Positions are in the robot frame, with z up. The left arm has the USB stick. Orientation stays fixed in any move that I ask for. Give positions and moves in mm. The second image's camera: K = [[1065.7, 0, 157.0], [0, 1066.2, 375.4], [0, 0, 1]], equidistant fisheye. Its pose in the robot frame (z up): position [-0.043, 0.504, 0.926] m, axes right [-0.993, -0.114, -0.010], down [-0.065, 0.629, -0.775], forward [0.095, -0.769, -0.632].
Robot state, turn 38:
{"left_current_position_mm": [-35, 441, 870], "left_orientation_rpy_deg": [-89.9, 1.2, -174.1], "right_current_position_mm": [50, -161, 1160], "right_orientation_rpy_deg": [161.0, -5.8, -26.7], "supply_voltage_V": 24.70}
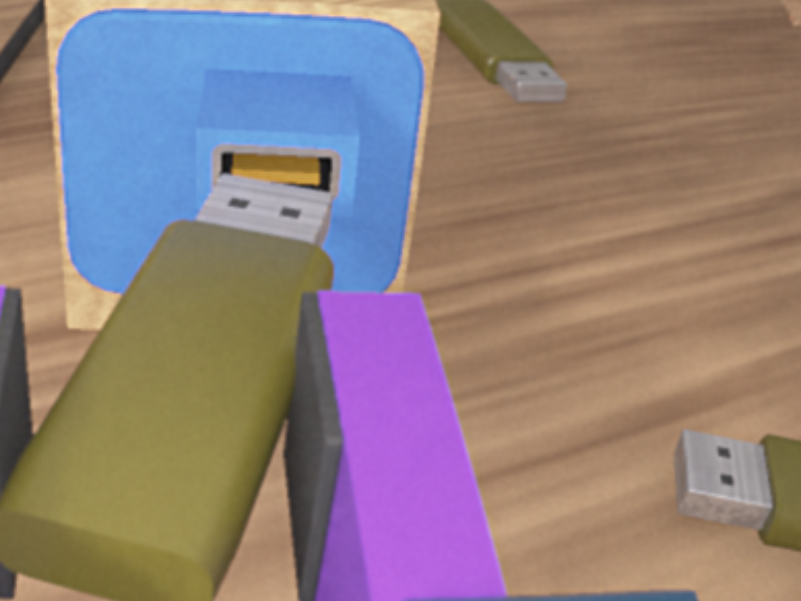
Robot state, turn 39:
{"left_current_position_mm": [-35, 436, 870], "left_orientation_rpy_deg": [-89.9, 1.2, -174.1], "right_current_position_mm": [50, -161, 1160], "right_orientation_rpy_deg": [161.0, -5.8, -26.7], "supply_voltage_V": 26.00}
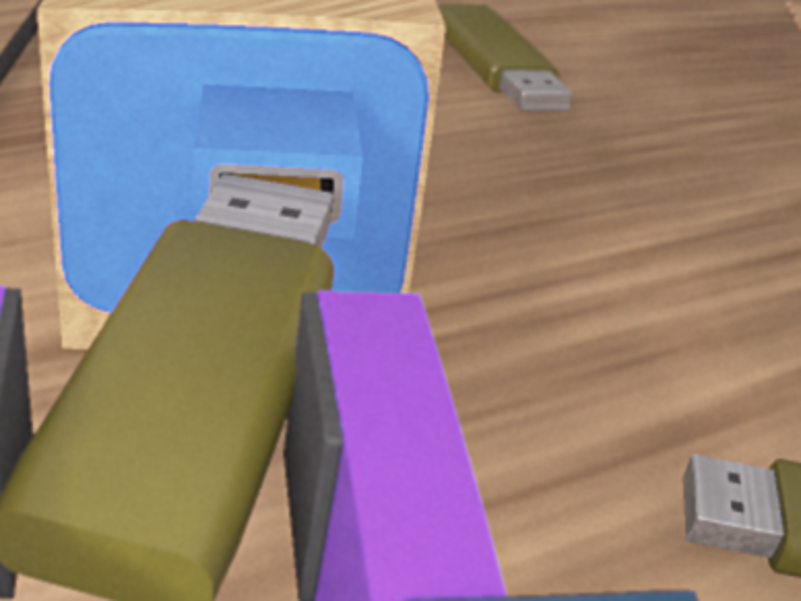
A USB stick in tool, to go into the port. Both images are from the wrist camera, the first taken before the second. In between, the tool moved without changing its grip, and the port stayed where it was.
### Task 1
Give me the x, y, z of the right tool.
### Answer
[50, -161, 1160]
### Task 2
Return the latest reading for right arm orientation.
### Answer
[161.0, -5.8, -26.7]
